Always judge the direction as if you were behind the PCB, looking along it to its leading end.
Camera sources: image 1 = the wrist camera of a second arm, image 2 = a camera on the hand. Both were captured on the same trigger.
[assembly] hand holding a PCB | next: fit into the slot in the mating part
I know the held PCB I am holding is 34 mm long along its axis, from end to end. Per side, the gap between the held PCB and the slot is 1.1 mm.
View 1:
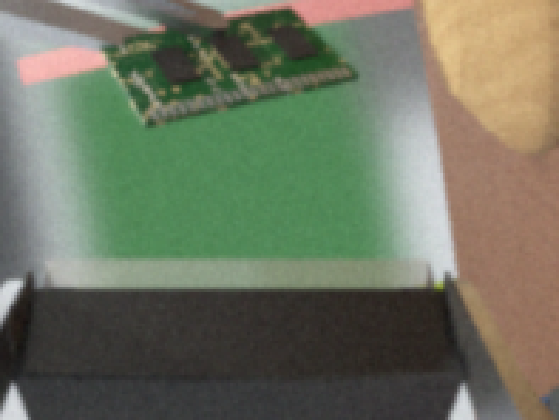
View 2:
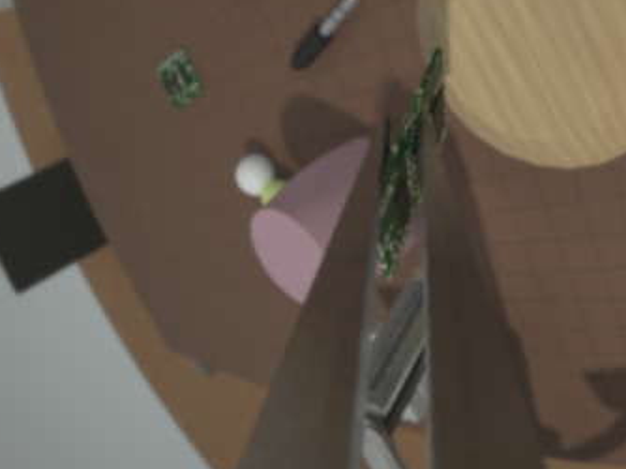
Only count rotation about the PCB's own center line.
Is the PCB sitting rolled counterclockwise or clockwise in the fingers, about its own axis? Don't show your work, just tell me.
clockwise

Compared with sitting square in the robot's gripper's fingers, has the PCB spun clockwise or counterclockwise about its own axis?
clockwise
